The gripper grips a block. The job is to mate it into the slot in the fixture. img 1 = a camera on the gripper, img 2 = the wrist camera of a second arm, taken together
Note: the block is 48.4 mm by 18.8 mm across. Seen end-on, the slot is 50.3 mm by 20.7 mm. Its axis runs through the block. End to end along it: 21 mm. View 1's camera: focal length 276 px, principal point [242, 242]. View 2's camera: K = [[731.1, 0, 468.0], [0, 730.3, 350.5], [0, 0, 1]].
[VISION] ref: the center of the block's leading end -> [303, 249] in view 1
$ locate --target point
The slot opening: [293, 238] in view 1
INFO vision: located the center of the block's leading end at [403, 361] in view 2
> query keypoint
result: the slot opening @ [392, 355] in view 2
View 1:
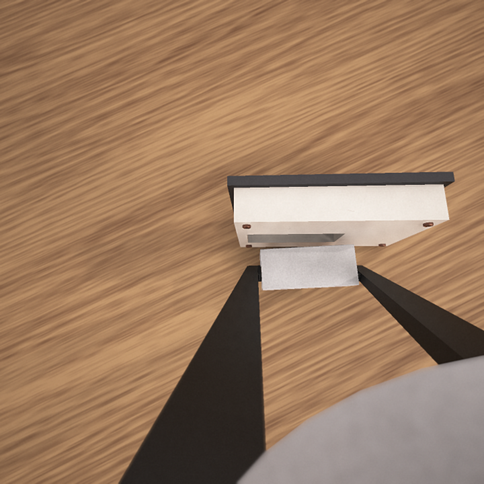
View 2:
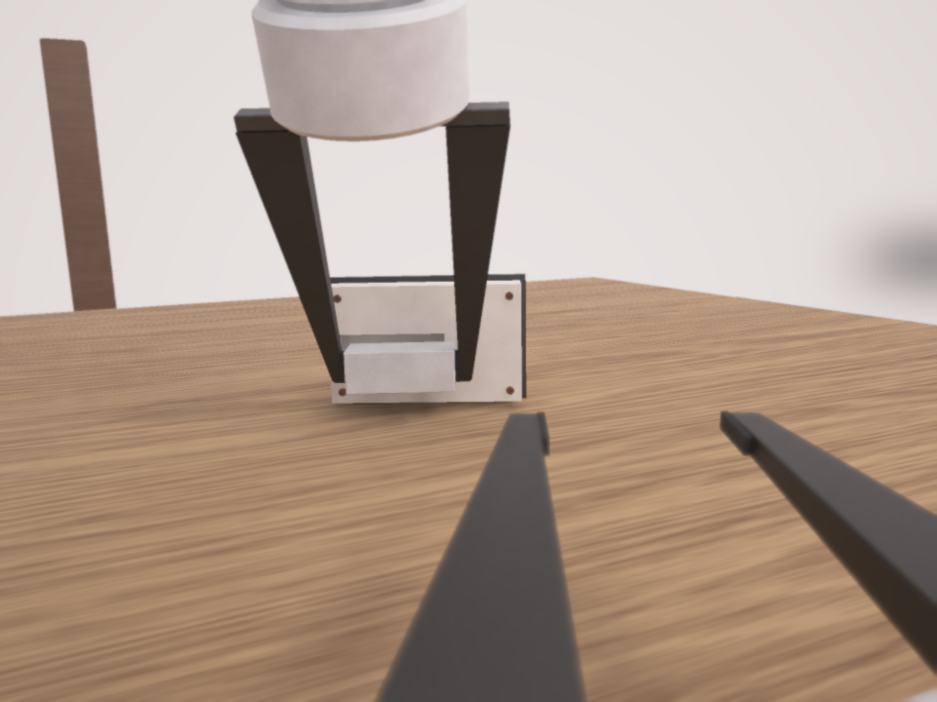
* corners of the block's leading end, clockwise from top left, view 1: [260, 249], [353, 244], [342, 249], [259, 254]
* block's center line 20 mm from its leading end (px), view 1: [307, 286]
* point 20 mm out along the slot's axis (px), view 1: [294, 274]
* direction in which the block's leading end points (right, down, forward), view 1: [-0.05, -0.98, 0.19]
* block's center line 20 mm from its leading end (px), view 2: [399, 372]
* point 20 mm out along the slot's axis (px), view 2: [386, 364]
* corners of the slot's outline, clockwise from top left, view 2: [338, 334], [444, 333], [445, 376], [341, 377]
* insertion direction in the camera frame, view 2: [0.04, -0.19, 0.98]
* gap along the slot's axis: 5.9 mm
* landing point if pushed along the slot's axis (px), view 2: [404, 359]
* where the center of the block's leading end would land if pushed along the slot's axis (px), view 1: [303, 239]
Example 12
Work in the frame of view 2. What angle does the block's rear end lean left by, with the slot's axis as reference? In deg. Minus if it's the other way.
-3
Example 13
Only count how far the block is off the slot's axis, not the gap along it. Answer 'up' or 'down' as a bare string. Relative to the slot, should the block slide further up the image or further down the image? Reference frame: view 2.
up
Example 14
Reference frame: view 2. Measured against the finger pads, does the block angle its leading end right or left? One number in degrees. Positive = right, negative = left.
-3
